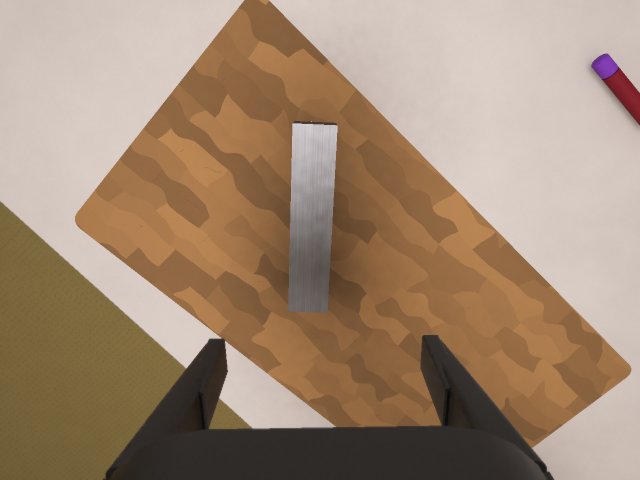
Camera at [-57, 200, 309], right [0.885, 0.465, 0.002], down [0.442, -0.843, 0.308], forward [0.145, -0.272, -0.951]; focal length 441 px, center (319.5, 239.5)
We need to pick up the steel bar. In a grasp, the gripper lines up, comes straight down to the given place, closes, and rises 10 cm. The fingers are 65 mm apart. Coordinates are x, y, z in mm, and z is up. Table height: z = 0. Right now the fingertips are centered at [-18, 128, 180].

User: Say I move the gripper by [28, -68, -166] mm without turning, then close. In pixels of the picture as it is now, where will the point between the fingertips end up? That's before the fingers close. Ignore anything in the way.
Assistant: [312, 316]

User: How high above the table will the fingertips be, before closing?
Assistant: 14 mm

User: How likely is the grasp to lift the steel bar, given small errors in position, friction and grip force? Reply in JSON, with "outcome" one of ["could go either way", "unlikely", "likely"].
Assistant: {"outcome": "unlikely"}

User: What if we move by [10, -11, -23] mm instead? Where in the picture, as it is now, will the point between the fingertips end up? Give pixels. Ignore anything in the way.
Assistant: [332, 353]

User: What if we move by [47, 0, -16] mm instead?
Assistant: [432, 380]

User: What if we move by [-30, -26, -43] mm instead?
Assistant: [232, 317]
